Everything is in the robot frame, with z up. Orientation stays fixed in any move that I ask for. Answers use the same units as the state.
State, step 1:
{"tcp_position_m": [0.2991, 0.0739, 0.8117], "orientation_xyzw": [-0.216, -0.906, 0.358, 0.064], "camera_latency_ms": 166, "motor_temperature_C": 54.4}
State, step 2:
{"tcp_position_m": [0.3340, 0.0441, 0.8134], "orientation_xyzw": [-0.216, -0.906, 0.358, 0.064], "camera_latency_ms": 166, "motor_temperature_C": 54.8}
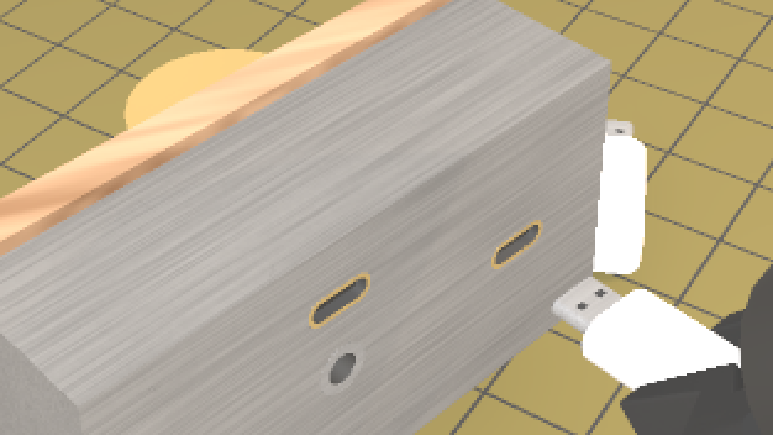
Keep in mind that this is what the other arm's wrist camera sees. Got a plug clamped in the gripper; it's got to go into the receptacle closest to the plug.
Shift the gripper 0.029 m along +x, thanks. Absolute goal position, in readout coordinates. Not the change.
[0.3630, 0.0441, 0.8134]

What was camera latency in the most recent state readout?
166 ms
